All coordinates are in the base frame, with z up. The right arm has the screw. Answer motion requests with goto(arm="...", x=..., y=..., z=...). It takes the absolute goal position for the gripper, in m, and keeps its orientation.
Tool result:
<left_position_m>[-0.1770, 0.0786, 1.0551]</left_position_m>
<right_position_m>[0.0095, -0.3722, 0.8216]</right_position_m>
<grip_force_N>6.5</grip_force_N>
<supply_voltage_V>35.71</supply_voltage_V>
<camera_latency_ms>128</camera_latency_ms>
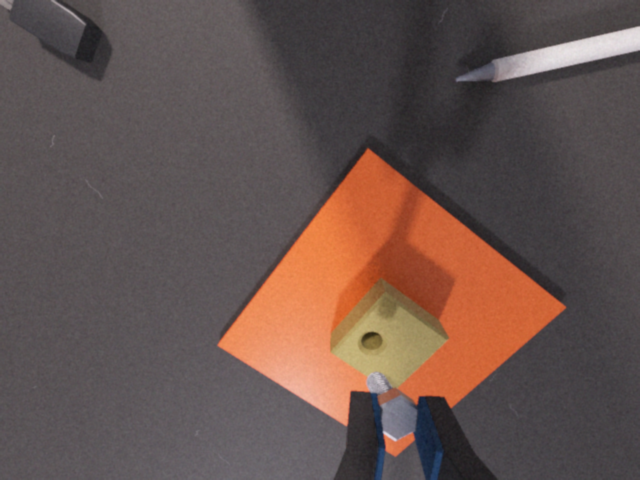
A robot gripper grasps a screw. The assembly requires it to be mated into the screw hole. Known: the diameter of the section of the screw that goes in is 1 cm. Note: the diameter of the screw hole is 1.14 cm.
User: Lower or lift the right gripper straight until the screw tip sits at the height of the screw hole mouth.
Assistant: goto(arm="right", x=0.0095, y=-0.3722, z=0.8043)
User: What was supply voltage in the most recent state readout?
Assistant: 35.71 V
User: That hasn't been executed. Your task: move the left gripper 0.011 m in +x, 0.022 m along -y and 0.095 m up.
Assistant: goto(arm="left", x=-0.1660, y=0.0566, z=1.1501)
